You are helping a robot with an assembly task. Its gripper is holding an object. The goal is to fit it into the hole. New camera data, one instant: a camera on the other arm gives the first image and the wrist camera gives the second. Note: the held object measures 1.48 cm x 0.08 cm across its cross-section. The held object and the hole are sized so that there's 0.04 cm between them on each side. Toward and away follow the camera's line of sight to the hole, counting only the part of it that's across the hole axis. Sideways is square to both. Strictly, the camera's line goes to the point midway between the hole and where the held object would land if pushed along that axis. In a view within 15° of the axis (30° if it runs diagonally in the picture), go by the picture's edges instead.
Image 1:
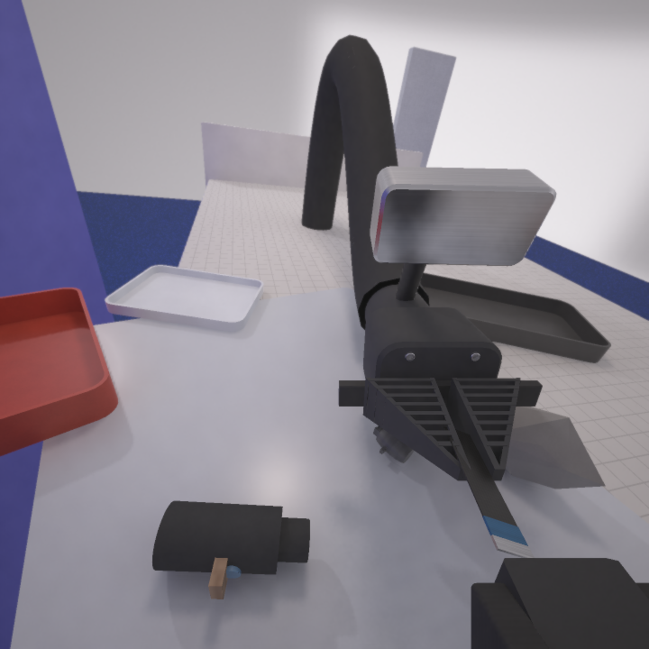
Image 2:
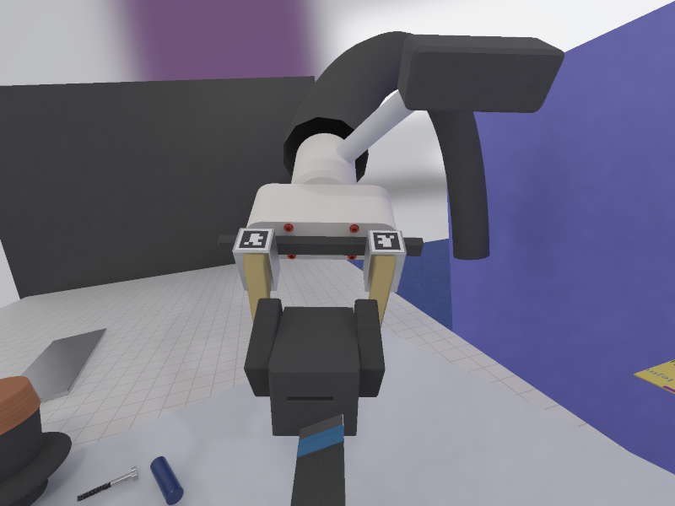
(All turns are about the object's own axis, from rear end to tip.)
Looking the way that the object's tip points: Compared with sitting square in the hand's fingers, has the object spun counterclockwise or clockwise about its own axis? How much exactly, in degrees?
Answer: 26° counterclockwise

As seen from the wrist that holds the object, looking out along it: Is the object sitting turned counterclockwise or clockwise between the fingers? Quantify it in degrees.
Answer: 26° counterclockwise
